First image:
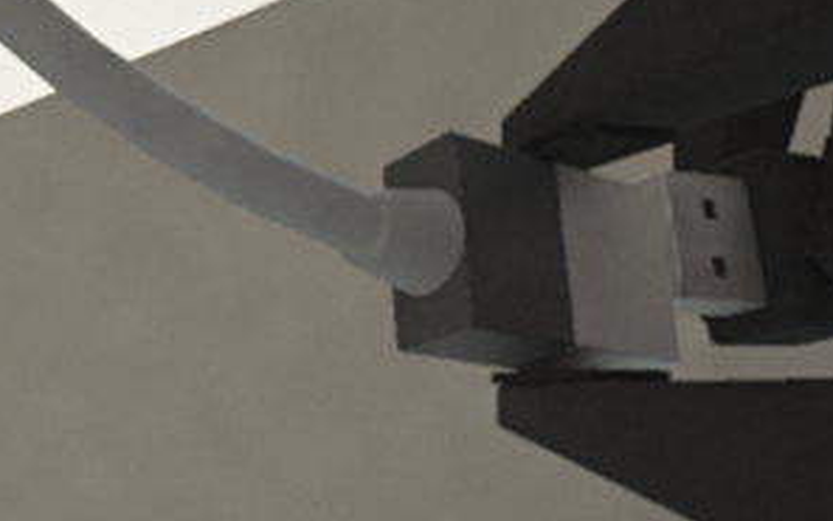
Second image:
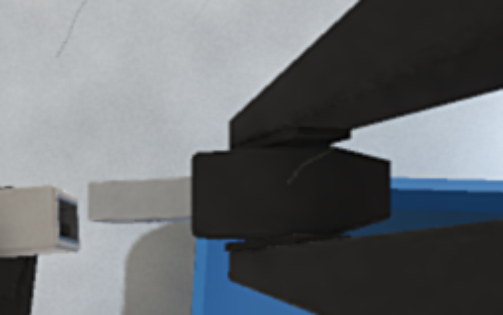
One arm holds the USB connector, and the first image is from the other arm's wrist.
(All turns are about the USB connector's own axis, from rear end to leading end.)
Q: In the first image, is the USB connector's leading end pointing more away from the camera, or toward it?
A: toward

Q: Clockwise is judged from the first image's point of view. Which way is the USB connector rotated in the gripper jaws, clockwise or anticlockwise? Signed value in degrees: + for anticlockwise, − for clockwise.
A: -3

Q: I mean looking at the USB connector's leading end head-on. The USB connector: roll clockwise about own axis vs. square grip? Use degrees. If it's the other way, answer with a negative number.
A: 3

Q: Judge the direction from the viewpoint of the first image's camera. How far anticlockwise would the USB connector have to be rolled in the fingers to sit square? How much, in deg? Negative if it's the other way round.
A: 3
